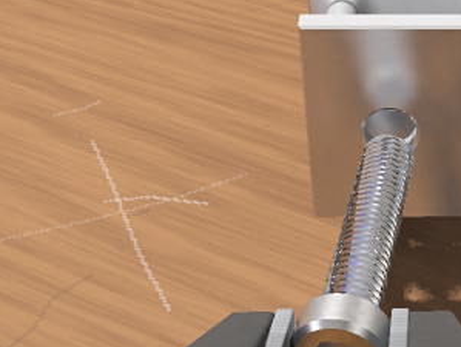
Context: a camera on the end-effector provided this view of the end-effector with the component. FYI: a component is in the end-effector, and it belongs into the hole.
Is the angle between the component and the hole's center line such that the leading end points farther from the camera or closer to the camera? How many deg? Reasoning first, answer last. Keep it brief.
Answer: Leading end at [389, 155]
30 mm back along its center line: [357, 282]
If it were straight, that would be at [383, 282]
The difference has a component of 2.8 px farther from the camera
At about 5.82 px/mm, that's 2.8 / 5.82 = 0.5 mm
Its rear end leans asin(0.5 / 30) = 1° that way, so its leading end points closer to the camera
Final answer: 1 deg closer
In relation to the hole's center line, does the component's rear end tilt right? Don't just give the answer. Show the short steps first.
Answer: Leading end at [389, 155]
30 mm back along its center line: [357, 282]
If it were straight, that would be at [383, 282]
The difference has a component of 26.4 px left
At about 7.61 px/mm, that's 26.4 / 7.61 = 3.5 mm
Its rear end leans asin(3.5 / 30) = 7° that way, so its leading end points right
Final answer: no
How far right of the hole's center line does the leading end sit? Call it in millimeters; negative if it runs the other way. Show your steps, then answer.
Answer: Leading end at [389, 155], hole at [389, 133]
Gap along the axis ≈ 9.4 mm
Pushed straight in, it lands at [390, 122]
Its miss has a component of 0.2 px right
Scale that way ≈ 6.3 px/mm
Offset = 0.2 / 6.3 = 0.0 mm
Final answer: 0.0
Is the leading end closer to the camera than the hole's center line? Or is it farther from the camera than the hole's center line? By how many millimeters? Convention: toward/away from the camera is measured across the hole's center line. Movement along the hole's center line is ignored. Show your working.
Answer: Leading end at [389, 155], hole at [389, 133]
Gap along the axis ≈ 9.4 mm
Pushed straight in, it lands at [390, 122]
Its miss has a component of 11.9 px closer to the camera
Scale that way ≈ 5.35 px/mm
Offset = 11.9 / 5.35 = 2.2 mm
Final answer: 2.2 mm closer
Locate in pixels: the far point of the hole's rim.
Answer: [388, 155]
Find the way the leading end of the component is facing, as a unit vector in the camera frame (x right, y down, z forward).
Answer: [0.11, -0.63, 0.77]
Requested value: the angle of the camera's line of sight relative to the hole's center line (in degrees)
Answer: 33
